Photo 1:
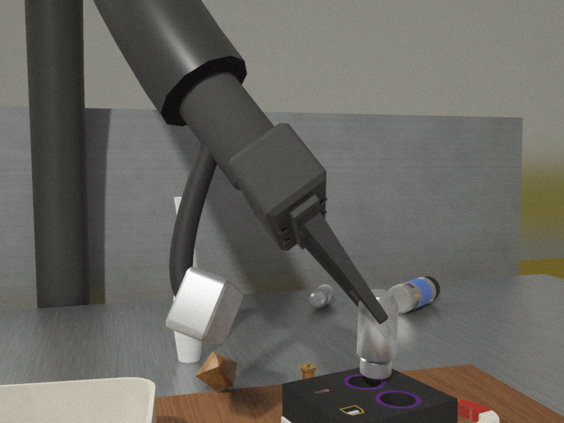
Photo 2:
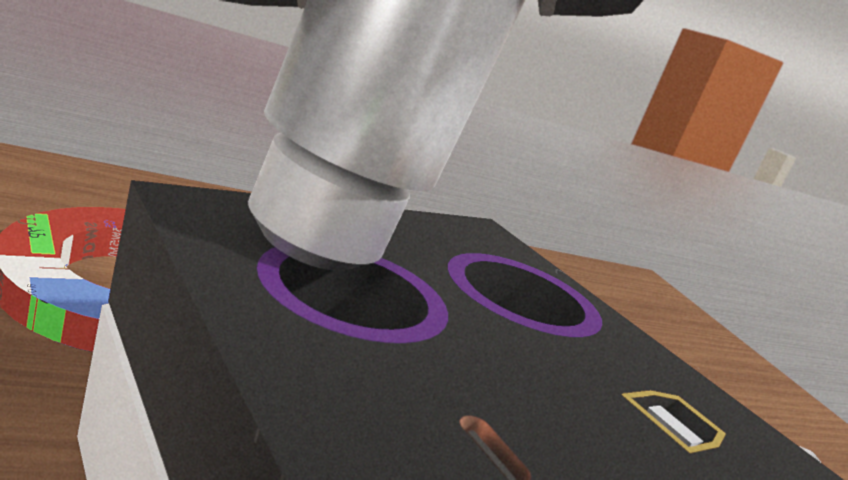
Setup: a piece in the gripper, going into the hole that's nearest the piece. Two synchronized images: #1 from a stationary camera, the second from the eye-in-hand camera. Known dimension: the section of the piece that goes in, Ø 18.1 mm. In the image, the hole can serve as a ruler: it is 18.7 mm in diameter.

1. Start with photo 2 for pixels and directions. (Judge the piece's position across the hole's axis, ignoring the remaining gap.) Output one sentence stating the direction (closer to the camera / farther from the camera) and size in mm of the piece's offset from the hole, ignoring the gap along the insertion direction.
The piece is 6.8 mm farther from the camera.
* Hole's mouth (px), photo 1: (364, 381)
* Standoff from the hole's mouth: 0.9 mm
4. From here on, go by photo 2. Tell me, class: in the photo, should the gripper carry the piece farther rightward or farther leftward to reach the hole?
It should carry it farther rightward.
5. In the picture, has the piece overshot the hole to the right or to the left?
It has overshot to the left.
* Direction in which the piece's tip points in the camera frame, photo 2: [-0.42, 0.86, 0.30]
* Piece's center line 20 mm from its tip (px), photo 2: (371, 101)
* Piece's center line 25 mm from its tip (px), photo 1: (377, 335)
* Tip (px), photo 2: (309, 244)
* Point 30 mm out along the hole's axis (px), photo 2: (435, 43)
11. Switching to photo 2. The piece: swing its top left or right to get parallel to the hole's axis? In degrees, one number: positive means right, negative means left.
-7
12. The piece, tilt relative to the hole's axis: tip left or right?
Left
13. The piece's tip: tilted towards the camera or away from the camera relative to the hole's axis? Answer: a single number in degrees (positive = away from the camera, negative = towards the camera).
-1
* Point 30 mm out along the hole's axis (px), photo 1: (364, 329)
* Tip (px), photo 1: (375, 375)
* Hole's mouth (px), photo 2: (355, 287)
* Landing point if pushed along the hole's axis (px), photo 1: (375, 377)
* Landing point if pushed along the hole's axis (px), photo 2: (307, 250)
